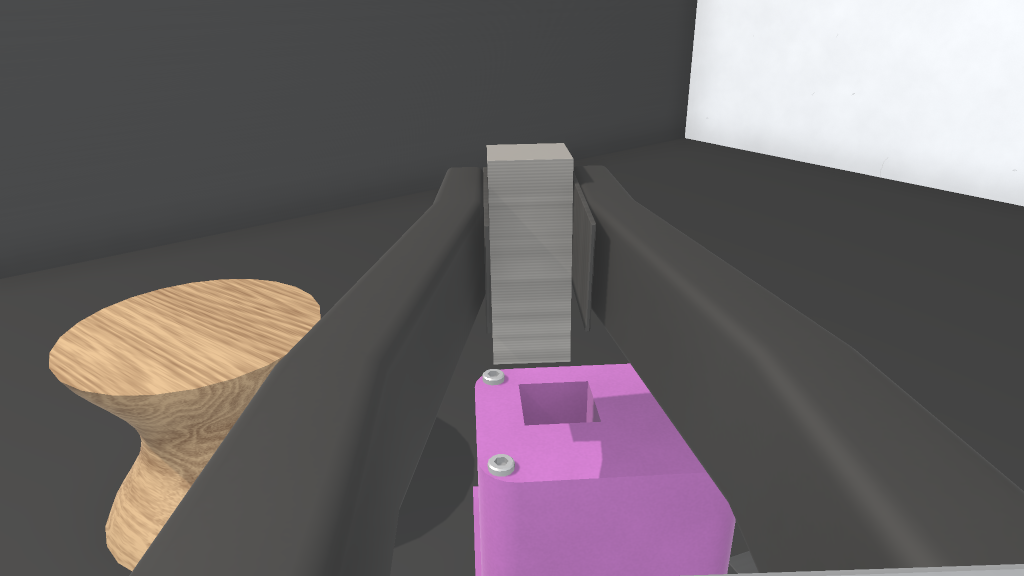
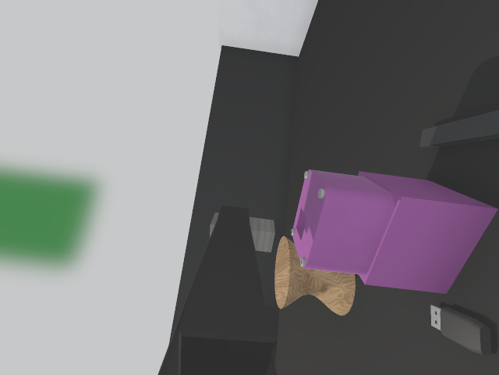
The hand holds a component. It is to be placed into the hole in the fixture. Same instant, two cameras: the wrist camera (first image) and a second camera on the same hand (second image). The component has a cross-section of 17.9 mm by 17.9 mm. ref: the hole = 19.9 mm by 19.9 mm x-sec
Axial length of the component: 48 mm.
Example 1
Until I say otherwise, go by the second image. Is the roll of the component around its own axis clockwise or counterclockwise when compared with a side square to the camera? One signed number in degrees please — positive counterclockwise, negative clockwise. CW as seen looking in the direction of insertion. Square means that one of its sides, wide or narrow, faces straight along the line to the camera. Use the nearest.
-34
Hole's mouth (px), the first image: [557, 402]
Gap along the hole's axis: 0.0230 m

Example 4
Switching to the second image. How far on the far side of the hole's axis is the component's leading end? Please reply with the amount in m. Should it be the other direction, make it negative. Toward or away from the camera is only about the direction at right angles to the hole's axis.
-0.0038
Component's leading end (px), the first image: [529, 345]
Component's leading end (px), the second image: [272, 235]
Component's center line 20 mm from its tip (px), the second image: [247, 232]

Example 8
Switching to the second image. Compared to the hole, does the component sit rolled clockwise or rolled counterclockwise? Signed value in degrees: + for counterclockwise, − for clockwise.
-2

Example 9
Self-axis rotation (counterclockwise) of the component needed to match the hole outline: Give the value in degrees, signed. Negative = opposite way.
2
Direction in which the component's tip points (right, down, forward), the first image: [0.02, 0.93, 0.38]

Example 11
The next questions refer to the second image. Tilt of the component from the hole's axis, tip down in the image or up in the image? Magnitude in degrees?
1 deg down
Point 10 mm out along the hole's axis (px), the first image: [558, 370]
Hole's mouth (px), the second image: [301, 223]
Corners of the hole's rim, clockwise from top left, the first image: [518, 384], [588, 381], [601, 421], [524, 425]
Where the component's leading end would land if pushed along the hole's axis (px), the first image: [529, 424]
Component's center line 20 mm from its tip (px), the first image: [528, 269]
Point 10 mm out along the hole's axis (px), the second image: [288, 222]
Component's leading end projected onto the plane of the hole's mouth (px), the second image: [301, 239]

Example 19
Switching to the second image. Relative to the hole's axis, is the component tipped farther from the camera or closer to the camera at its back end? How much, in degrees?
2 deg farther

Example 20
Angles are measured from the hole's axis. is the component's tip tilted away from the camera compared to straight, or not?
no

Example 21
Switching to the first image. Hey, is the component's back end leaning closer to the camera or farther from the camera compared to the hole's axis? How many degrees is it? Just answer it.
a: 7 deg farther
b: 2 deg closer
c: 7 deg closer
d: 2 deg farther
d

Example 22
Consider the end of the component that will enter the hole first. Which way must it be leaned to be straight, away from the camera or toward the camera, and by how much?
Away from the camera, 2°
